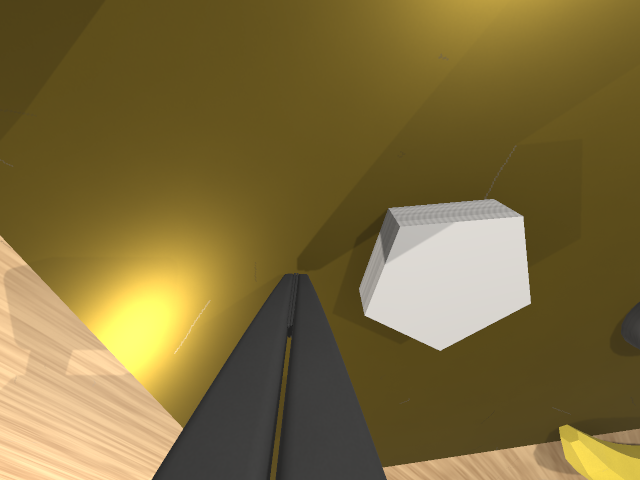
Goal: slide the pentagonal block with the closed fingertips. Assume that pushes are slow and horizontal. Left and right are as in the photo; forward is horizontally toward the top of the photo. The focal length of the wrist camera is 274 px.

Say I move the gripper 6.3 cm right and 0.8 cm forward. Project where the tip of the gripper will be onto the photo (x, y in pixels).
(427, 264)

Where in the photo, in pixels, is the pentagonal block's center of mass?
(441, 275)

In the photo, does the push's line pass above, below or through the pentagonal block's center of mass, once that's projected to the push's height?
Through it

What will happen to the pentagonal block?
It slides along with almost no turn.
